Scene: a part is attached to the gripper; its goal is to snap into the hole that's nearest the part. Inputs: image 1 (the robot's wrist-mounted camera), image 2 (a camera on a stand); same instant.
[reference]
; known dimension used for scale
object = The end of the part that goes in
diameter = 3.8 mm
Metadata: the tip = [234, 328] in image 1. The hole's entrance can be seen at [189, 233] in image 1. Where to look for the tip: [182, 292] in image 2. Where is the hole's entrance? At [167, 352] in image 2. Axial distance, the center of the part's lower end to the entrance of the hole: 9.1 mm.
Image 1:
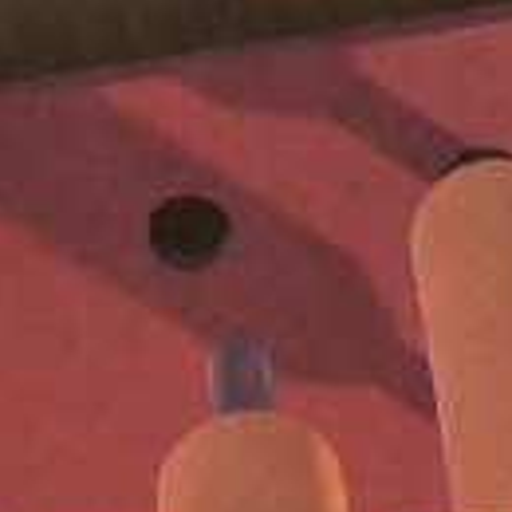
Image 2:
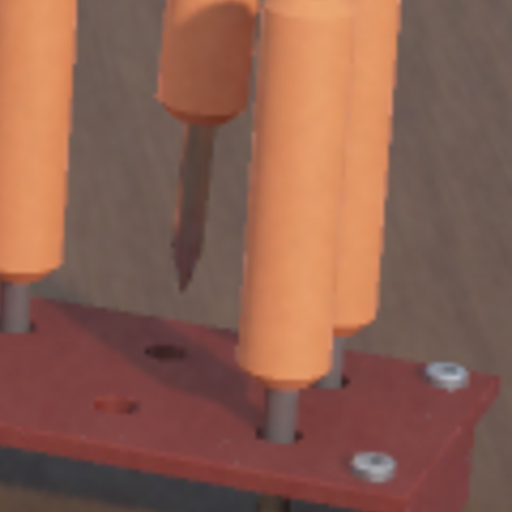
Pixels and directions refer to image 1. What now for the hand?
Move the part 2.8 mm left and 2.9 mm to the near side. Then slide it straight in.
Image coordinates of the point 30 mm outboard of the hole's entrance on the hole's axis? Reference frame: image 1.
[190, 435]
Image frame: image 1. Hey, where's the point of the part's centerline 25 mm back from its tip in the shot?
[251, 503]
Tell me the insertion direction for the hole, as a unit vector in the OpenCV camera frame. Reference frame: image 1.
[-0.08, -0.43, 0.90]
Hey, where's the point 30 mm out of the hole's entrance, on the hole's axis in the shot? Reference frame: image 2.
[183, 115]
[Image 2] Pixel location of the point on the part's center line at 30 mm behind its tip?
[207, 52]
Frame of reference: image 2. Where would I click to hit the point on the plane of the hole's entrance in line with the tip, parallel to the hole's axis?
[177, 363]
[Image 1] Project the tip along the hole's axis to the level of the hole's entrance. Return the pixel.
[232, 272]
